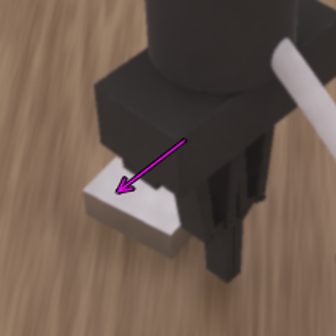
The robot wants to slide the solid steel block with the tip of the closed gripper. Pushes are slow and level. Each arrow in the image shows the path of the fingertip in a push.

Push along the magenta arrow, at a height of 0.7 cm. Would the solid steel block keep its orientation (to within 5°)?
No.
